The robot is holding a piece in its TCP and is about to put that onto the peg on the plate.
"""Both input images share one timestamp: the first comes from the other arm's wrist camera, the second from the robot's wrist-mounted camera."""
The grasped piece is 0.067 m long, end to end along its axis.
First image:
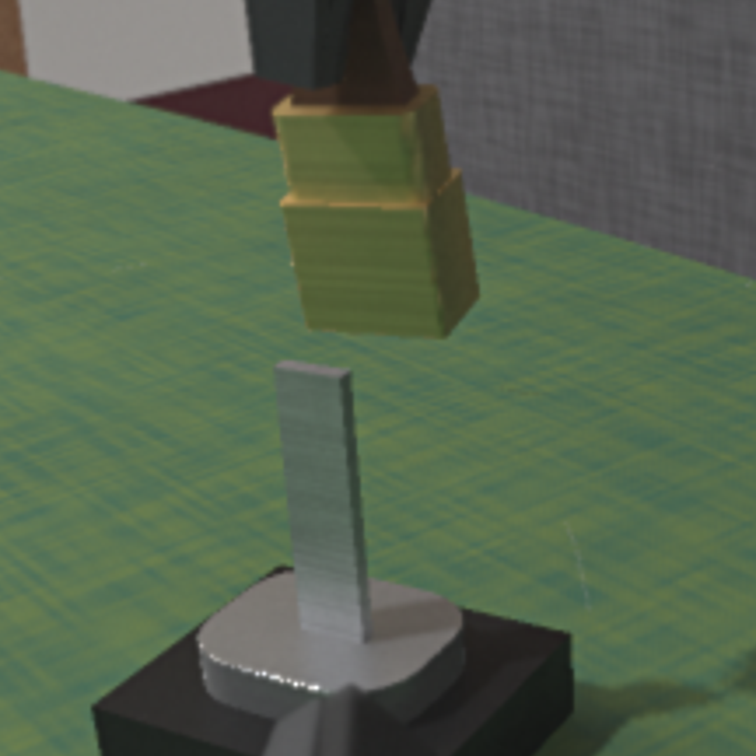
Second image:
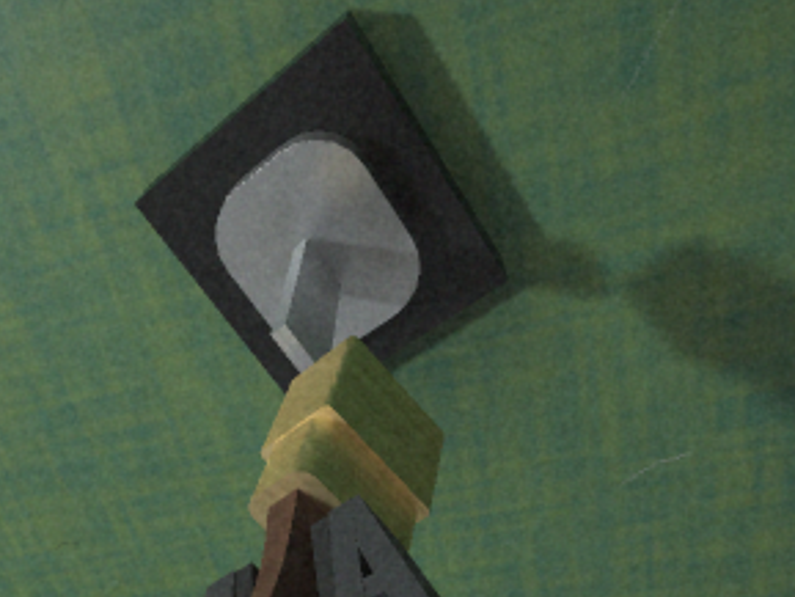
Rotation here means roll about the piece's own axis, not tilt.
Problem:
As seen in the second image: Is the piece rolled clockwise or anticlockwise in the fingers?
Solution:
anticlockwise
